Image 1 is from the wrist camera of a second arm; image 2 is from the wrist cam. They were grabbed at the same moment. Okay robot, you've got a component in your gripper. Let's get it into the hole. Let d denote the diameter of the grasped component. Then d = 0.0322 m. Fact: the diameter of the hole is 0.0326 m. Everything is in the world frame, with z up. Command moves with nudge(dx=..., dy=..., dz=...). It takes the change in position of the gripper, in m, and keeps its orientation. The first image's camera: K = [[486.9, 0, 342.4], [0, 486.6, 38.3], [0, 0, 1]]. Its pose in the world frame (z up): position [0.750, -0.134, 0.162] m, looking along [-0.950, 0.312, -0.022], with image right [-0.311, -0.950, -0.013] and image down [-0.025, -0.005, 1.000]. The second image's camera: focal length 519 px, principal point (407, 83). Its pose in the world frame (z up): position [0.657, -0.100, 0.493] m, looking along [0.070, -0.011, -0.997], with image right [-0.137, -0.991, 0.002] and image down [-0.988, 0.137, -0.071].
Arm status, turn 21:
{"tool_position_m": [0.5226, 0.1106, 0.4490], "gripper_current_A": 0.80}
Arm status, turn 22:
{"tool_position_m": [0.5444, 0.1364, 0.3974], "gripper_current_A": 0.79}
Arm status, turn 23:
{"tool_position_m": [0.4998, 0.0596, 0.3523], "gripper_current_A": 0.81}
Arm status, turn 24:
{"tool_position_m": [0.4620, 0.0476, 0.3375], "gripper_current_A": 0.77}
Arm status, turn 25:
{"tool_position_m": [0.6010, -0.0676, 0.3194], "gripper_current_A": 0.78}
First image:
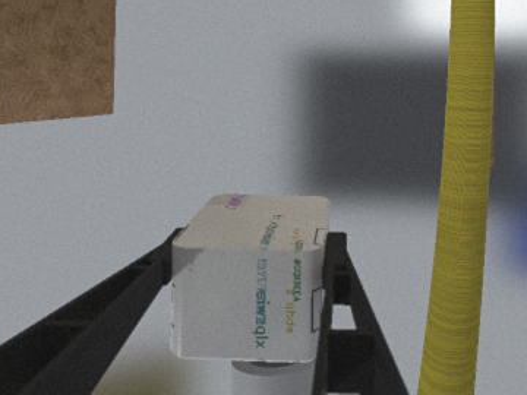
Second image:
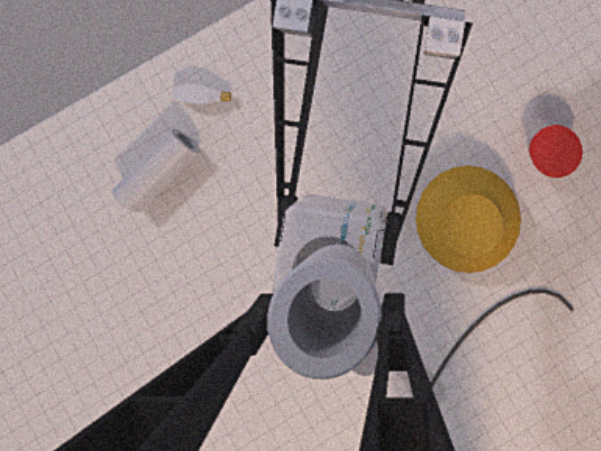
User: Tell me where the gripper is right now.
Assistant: [0.6010, -0.0676, 0.3194]
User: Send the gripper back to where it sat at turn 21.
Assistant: nudge(dx=-0.0784, dy=0.1782, dz=0.1296)
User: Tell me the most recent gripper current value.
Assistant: 0.78 A
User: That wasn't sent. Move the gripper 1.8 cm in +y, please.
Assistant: nudge(dx=0.0000, dy=0.0180, dz=0.0000)
